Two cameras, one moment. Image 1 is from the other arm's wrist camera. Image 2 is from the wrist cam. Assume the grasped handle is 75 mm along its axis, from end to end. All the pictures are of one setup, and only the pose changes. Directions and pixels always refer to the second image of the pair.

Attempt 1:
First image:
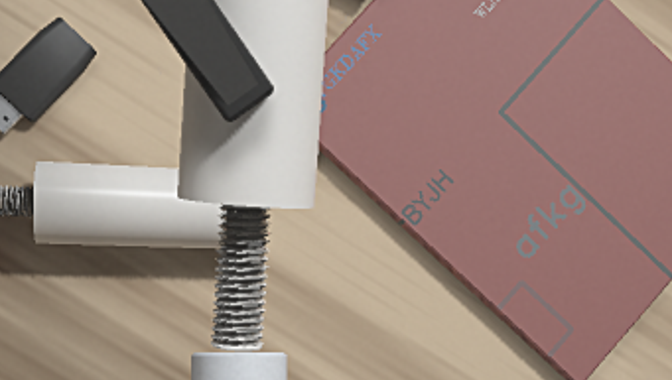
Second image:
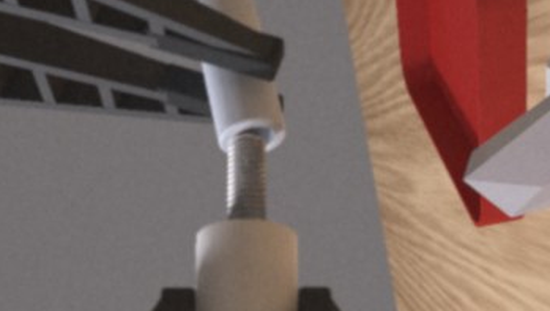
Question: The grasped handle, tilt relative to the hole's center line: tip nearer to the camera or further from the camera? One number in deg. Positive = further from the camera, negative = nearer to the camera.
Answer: -3
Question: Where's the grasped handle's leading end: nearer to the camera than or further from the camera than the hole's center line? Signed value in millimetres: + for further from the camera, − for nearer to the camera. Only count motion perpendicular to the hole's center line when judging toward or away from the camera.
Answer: 0

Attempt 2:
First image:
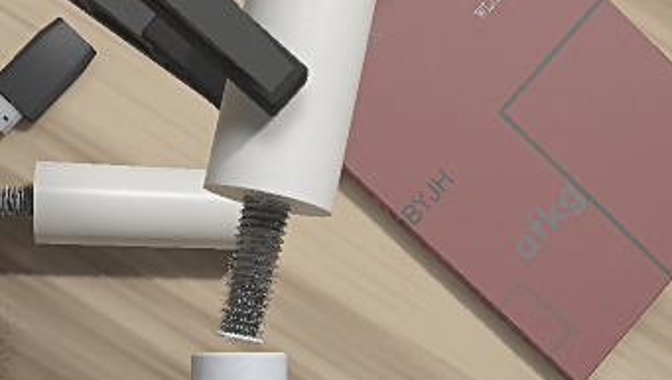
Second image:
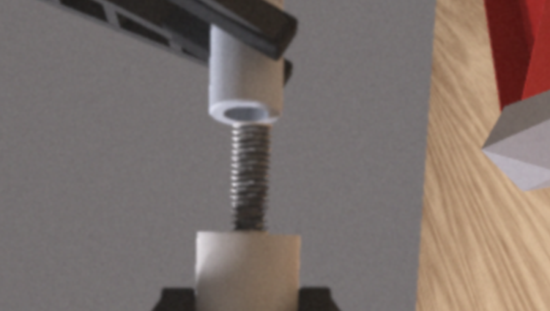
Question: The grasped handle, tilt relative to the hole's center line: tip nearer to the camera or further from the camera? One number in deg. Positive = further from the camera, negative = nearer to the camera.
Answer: -12
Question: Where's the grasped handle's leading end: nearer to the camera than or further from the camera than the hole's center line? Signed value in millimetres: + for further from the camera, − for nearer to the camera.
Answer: 0

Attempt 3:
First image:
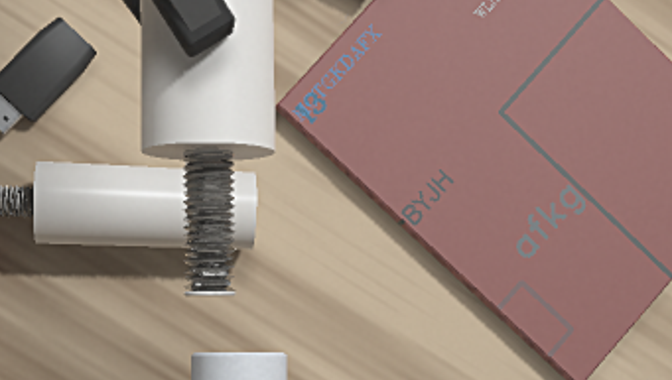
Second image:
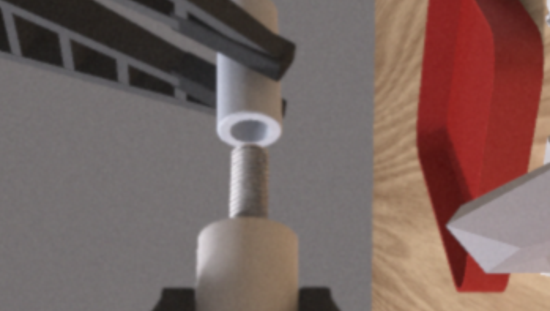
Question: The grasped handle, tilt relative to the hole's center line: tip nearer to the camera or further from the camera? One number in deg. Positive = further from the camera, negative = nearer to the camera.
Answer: 1
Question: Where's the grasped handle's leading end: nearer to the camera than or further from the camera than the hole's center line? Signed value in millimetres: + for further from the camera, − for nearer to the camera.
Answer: -4
